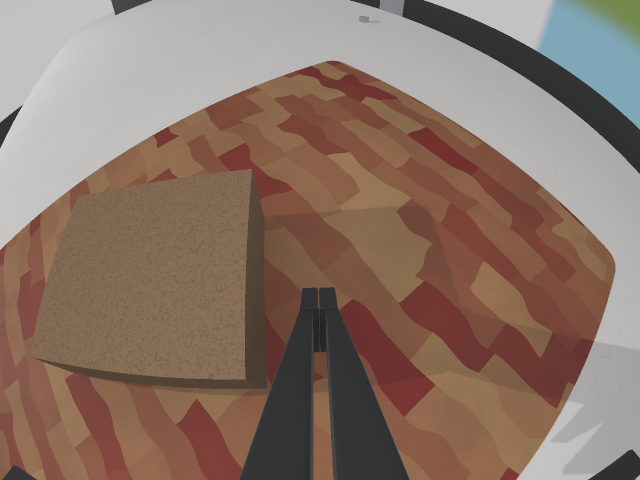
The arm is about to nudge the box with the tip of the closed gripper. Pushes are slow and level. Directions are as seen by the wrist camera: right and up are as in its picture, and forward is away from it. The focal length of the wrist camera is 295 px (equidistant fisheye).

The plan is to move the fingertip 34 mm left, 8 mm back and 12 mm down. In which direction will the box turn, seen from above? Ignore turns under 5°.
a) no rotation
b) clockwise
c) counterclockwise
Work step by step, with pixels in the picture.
The push goes from [319, 308] to [226, 342].
In the picture, it goes mostly left.
The center of mass is at [148, 282]. Projected to the push's height, it's at [159, 291].
The push's line passes below the center of mass.
Pushing left, below the center of mass, turns it clockwise.
Answer: b
